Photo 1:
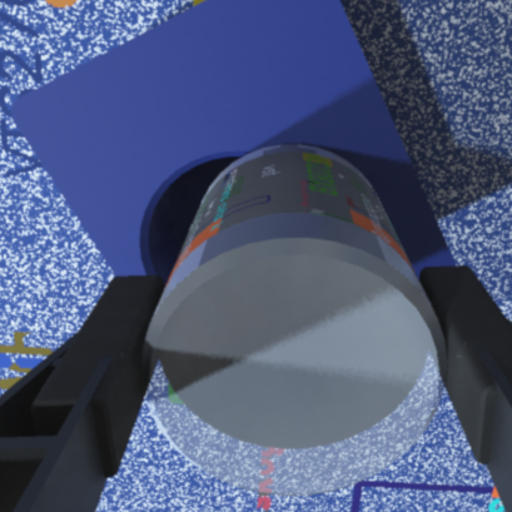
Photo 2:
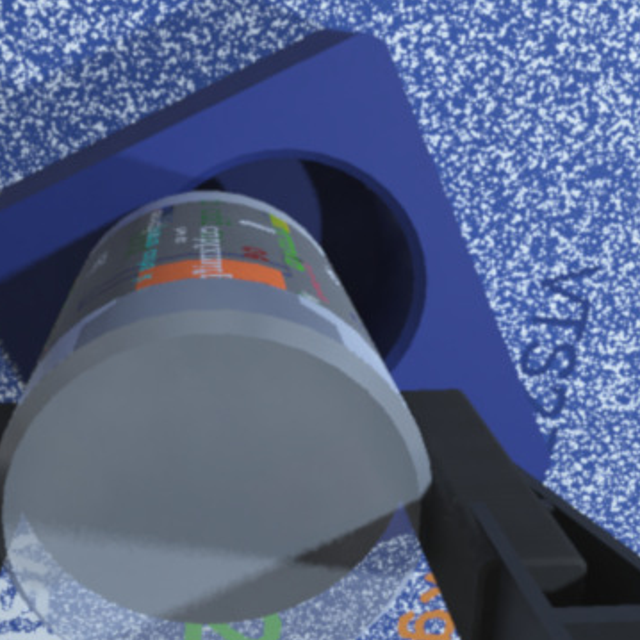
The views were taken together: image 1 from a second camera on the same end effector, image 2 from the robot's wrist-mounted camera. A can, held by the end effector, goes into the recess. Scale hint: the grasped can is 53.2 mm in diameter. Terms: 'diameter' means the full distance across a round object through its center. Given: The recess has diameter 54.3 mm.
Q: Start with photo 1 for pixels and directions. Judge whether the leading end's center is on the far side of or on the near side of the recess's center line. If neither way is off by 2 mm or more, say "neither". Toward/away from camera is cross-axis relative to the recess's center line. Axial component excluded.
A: Near side
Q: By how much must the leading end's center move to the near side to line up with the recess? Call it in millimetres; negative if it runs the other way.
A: -6
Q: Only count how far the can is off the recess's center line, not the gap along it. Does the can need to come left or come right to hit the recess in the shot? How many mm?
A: Left, 14 mm
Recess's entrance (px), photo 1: (240, 248)
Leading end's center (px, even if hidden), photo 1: (291, 232)
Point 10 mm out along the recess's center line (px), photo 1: (237, 264)
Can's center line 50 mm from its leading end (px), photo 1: (294, 338)
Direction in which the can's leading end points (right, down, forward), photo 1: [-0.02, -0.30, 0.95]
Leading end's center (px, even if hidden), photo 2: (207, 319)
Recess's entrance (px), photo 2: (280, 294)
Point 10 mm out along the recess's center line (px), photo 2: (286, 314)
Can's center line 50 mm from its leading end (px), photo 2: (211, 462)
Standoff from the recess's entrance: 0 mm
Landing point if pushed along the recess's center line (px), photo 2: (207, 318)
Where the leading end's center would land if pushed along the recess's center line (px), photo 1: (291, 231)
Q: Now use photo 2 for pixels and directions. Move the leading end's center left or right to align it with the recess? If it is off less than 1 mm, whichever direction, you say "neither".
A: Right
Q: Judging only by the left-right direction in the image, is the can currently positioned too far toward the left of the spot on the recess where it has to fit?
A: Yes
